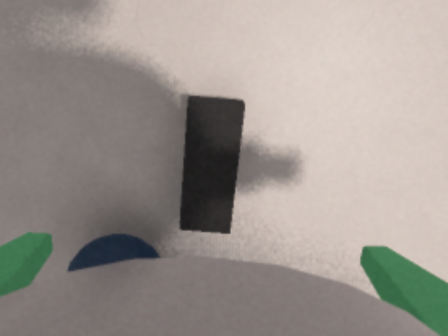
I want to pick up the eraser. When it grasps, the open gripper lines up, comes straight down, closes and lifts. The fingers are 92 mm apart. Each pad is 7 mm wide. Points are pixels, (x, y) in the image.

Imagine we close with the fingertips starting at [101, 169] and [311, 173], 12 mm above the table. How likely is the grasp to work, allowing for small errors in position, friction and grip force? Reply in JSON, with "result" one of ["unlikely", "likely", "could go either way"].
{"result": "could go either way"}
